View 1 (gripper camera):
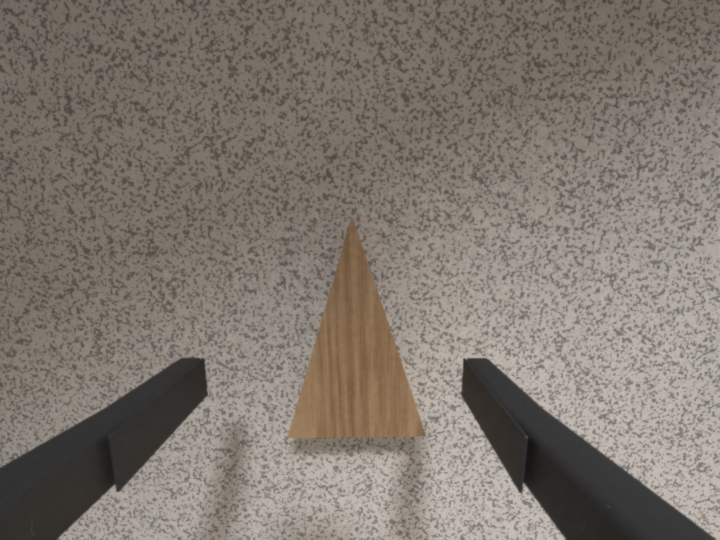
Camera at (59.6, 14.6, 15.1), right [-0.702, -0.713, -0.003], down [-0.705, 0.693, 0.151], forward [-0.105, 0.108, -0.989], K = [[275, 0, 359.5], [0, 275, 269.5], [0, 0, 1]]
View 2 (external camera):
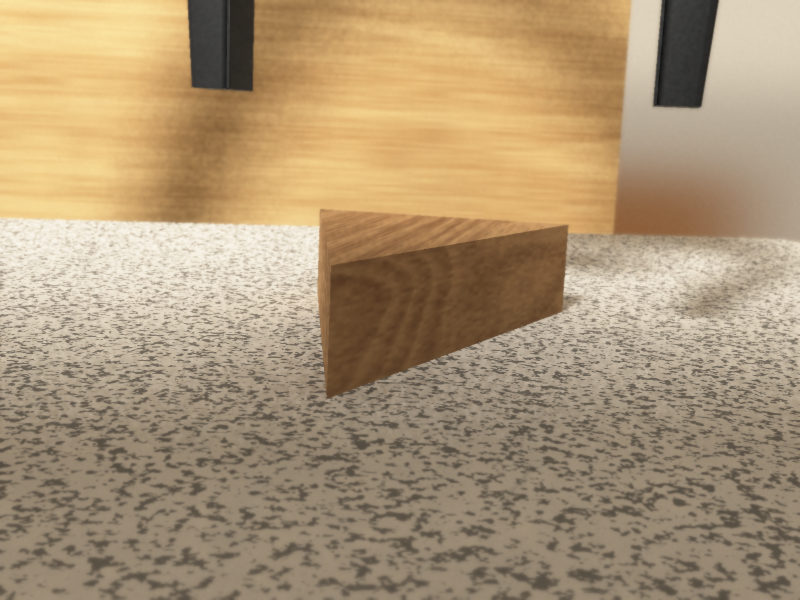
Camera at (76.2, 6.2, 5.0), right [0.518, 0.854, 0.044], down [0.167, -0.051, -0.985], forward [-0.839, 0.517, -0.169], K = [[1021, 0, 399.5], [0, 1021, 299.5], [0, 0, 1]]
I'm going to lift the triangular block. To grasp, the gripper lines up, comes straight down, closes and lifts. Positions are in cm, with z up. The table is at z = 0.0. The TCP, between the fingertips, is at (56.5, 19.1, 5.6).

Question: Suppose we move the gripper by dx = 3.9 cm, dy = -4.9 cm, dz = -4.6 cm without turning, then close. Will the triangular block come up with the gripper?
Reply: Yes

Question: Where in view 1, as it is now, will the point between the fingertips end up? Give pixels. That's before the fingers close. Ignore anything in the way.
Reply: (355, 211)

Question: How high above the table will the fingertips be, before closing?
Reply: 1.0 cm

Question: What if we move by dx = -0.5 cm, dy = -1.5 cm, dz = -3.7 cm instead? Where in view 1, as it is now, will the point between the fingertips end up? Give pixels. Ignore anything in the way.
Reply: (369, 323)

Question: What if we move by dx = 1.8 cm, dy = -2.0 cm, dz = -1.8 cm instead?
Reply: (340, 293)

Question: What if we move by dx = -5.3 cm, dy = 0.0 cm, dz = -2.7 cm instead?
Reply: (416, 419)

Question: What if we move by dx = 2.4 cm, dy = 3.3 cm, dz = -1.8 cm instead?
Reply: (246, 368)

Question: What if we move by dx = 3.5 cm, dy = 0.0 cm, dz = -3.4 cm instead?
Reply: (288, 289)

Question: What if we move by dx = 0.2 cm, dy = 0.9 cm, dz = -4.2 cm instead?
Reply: (327, 342)

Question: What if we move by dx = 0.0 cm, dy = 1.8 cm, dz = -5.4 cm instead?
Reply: (321, 346)
